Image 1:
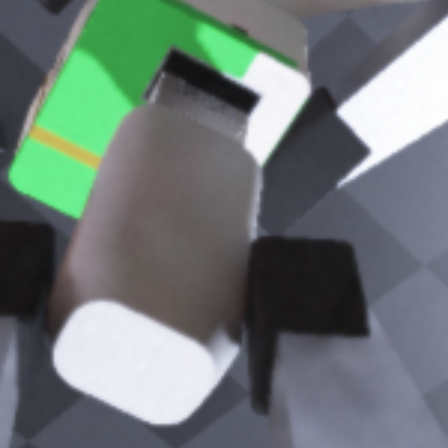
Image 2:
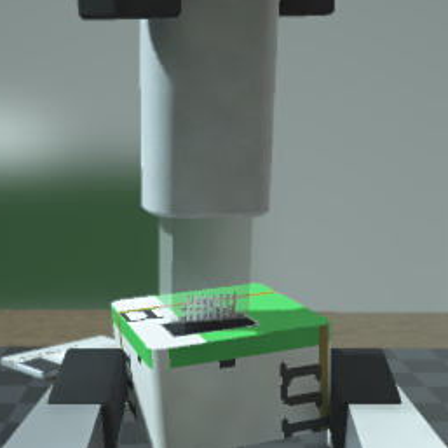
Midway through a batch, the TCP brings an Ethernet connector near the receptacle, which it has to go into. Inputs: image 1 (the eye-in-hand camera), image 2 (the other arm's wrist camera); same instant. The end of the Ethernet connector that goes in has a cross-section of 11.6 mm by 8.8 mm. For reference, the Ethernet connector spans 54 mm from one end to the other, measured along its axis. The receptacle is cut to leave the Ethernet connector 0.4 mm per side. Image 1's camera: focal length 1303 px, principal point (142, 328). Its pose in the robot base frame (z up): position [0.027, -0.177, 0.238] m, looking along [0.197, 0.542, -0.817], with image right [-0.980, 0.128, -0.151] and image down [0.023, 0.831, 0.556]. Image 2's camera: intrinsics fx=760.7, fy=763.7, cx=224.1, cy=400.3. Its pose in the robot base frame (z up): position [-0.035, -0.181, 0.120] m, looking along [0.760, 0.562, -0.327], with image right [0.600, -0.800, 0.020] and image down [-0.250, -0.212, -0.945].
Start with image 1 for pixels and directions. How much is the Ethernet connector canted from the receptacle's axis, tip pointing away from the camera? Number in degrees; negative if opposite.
+4
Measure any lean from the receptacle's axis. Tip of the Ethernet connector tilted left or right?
Right
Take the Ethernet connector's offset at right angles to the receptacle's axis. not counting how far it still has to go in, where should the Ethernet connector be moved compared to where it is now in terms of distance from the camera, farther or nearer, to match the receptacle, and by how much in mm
nearer, 2.2 mm
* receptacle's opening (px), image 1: (203, 96)
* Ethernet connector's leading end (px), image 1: (194, 115)
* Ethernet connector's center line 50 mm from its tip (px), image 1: (139, 339)
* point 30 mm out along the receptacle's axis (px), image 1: (191, 229)
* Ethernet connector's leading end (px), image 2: (203, 316)
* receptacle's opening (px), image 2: (209, 324)
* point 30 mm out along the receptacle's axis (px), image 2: (194, 102)
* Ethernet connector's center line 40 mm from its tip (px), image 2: (209, 12)
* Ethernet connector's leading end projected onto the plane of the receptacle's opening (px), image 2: (204, 321)
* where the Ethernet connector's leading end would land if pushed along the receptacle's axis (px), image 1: (195, 112)
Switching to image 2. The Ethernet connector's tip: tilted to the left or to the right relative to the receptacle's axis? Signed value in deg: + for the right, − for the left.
-5
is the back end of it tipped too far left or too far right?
right
